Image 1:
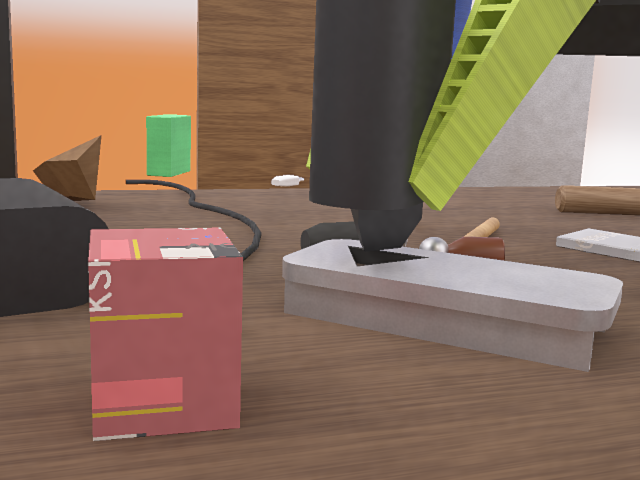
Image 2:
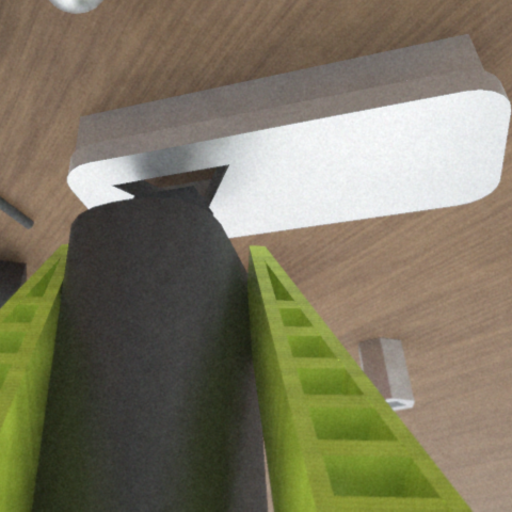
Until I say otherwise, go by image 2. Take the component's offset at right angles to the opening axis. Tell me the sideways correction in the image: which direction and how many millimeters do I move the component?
Right, 2.4 mm
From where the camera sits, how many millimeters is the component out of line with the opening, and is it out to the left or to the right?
2.4 mm, to the left
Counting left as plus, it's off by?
2.4 mm
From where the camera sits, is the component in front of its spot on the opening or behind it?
in front
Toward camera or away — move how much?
1.1 mm away from the camera.
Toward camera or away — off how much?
1.1 mm toward the camera.
